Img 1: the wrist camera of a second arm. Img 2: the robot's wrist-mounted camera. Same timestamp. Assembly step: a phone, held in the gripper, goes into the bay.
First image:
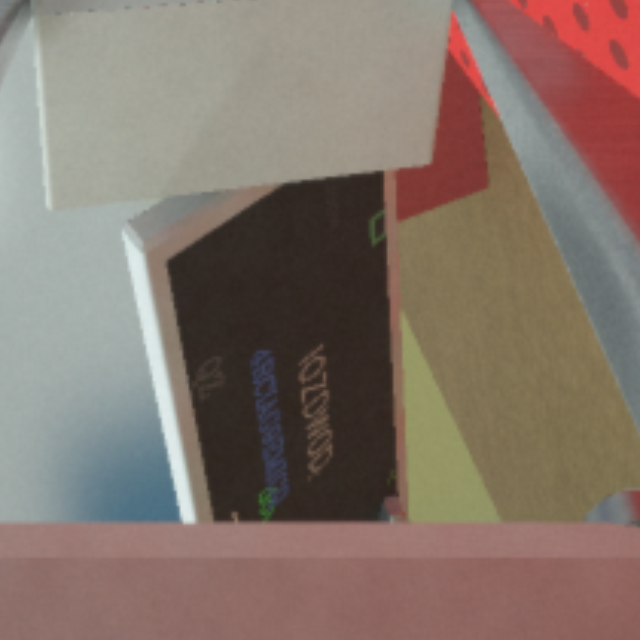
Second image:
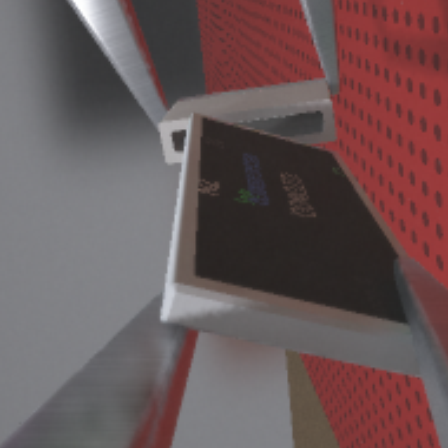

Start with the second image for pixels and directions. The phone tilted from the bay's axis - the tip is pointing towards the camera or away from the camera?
Away

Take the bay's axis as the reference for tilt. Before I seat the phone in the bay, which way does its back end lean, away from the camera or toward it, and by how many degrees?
Toward the camera, by 3 degrees.

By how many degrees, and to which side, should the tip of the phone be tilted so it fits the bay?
7° to the right

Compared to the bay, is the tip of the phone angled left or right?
Left.

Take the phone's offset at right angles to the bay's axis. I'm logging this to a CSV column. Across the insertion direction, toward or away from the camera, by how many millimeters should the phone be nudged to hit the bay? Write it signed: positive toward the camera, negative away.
1.1

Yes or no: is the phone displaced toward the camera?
No

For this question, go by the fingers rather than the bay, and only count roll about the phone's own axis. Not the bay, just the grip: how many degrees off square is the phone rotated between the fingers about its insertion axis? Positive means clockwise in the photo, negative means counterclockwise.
18°

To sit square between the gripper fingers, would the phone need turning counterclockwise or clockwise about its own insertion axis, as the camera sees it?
Counterclockwise

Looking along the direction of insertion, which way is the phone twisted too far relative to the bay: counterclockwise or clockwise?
clockwise

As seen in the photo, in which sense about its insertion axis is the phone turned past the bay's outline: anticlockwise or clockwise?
clockwise
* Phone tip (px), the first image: (265, 150)
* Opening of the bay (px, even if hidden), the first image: (239, 151)
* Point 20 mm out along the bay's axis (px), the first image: (236, 242)
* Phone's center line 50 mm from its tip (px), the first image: (288, 349)
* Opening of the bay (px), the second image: (247, 131)
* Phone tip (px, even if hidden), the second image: (263, 141)
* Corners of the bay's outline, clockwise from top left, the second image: (170, 131), (322, 110), (325, 132), (174, 152)
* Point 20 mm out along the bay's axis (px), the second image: (243, 147)
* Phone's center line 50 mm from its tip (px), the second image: (276, 184)
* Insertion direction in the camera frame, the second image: [-0.01, -0.26, 0.97]
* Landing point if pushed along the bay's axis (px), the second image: (264, 138)
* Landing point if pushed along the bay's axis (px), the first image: (266, 133)

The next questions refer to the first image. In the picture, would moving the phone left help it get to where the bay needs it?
Yes
